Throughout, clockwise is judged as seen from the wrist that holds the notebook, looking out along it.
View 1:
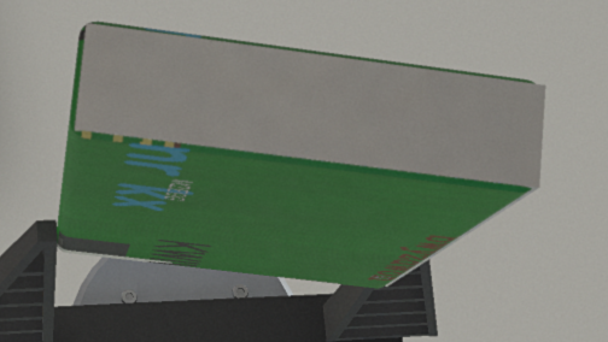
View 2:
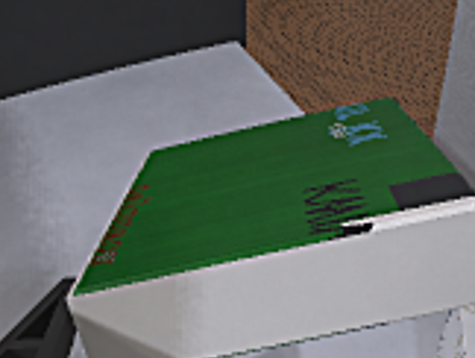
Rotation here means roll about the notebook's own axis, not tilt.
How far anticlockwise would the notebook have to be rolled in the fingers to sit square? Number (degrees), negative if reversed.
-9
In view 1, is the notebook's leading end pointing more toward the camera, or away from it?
Toward
